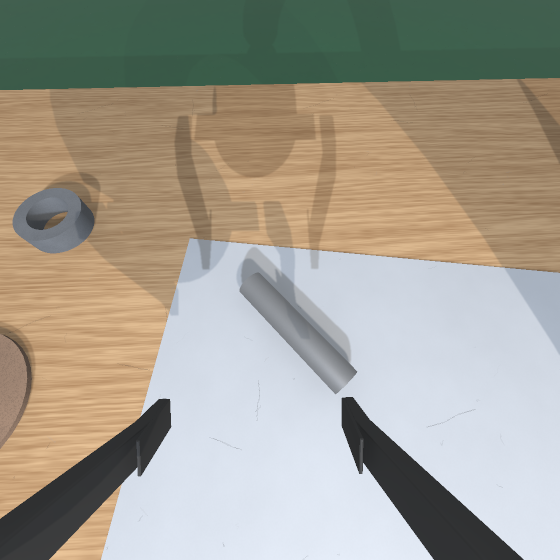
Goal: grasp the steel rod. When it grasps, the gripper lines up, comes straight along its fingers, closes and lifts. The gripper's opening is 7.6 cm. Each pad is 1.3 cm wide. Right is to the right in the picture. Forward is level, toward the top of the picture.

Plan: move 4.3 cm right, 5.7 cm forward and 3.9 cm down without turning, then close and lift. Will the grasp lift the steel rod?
No.

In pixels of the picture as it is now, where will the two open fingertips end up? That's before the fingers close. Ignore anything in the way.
(271, 316) and (388, 316)
